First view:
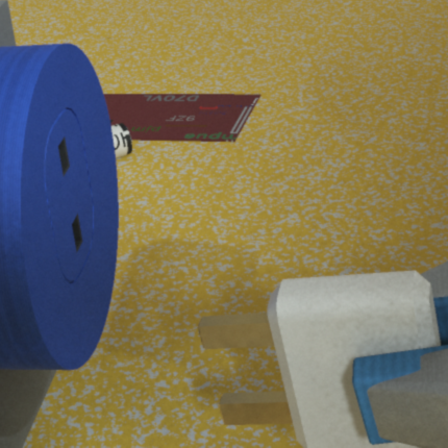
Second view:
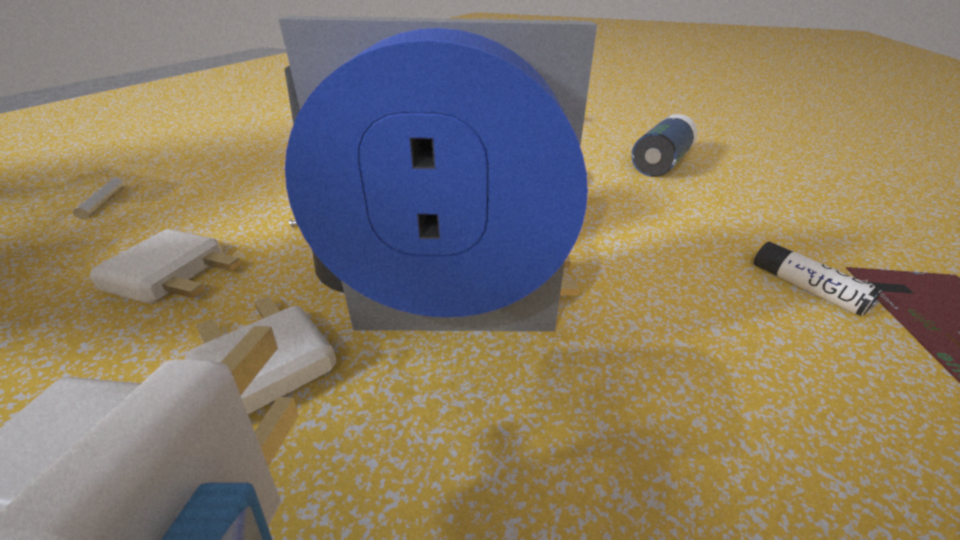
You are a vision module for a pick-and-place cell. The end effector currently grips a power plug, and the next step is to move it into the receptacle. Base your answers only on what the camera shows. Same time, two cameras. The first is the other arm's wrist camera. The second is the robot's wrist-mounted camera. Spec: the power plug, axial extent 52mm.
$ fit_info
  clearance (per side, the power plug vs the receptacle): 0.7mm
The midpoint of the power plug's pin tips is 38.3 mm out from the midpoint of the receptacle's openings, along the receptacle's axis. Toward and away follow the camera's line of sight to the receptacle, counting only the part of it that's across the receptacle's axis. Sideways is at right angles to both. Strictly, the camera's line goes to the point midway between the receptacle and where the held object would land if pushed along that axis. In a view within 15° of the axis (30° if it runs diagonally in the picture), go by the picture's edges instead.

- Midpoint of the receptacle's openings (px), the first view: (70, 195)
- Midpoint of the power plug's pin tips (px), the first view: (211, 371)
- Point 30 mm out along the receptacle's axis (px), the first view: (186, 192)
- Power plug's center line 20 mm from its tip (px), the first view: (296, 368)
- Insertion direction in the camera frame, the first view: [-0.98, 0.03, 0.19]
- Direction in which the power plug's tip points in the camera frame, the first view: [-0.95, 0.10, 0.31]
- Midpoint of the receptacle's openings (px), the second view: (425, 192)
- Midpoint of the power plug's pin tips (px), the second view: (279, 372)
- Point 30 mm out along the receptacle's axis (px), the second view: (408, 251)
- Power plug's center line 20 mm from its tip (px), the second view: (228, 441)
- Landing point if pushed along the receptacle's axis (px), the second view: (328, 277)
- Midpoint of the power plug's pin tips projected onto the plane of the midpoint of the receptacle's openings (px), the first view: (54, 370)
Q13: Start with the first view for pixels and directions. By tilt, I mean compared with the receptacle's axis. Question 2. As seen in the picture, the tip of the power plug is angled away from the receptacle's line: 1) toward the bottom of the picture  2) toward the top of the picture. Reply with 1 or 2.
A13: 1
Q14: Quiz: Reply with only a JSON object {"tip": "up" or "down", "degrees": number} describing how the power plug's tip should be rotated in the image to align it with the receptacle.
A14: {"tip": "up", "degrees": 3}
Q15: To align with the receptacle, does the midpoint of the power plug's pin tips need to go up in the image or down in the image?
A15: Up
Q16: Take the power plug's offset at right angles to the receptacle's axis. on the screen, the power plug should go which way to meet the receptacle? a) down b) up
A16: b
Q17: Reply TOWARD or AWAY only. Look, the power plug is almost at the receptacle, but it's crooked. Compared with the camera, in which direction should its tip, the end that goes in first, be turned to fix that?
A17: TOWARD
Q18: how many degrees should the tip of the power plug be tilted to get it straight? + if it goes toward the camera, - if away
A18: +7°
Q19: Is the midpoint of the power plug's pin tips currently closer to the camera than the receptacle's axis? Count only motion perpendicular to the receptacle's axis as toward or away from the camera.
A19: Yes
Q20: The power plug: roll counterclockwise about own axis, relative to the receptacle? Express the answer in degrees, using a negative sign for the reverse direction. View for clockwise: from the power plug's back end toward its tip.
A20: +1
